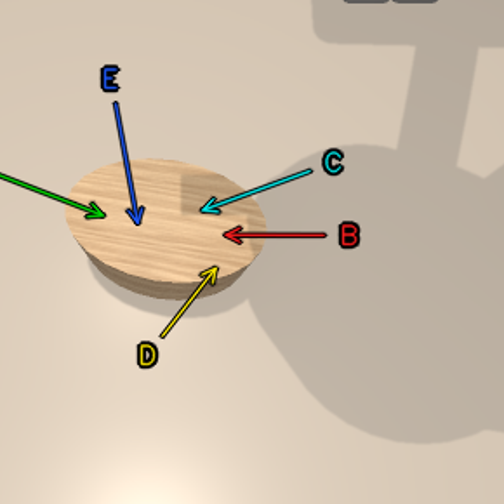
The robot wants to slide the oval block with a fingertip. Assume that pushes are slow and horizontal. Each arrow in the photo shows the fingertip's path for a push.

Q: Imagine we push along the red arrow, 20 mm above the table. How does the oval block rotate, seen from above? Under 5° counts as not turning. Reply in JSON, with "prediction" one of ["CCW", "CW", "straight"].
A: {"prediction": "straight"}
